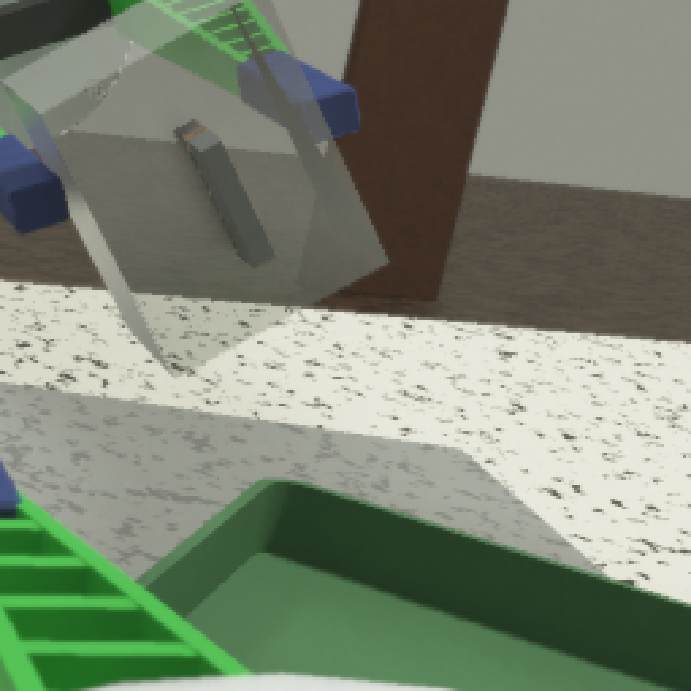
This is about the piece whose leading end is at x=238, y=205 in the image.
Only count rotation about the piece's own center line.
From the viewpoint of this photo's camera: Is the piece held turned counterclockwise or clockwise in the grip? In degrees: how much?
13 deg counterclockwise
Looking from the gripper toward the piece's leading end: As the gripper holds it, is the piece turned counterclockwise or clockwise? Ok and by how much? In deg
13 deg clockwise
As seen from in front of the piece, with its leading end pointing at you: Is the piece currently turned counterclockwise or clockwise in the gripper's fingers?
Counterclockwise
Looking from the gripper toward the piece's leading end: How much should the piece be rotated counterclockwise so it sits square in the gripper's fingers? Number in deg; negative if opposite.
13
